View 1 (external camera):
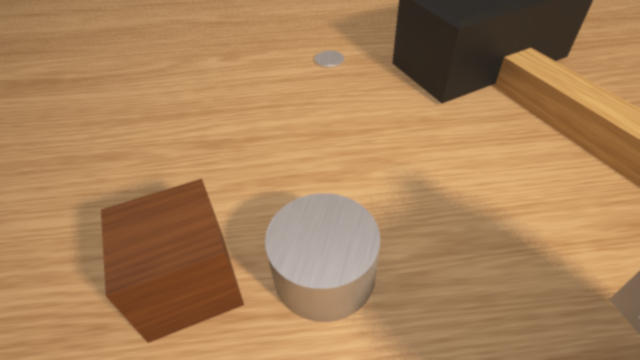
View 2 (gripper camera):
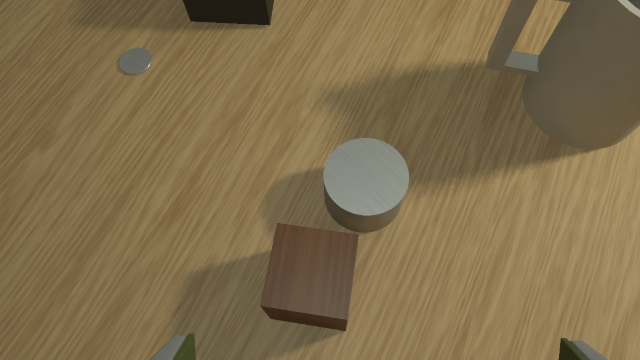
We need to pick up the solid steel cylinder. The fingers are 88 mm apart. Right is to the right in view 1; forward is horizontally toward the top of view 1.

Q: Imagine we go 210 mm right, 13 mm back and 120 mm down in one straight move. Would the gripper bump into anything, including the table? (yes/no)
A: yes
